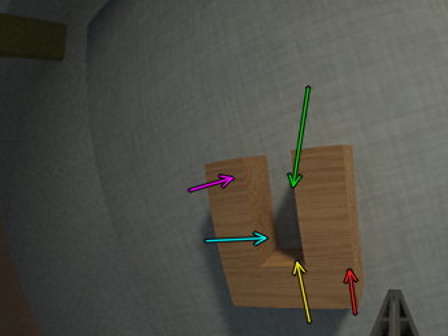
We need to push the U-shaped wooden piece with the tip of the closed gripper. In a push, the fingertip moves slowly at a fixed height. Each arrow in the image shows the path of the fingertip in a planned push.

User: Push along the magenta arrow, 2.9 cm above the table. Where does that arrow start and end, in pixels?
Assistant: From (189, 190) to (231, 178)

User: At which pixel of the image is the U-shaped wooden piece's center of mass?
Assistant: (287, 235)

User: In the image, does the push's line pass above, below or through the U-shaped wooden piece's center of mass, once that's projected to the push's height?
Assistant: Above it

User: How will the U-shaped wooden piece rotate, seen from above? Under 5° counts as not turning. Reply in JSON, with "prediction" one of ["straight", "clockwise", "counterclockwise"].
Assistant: {"prediction": "clockwise"}
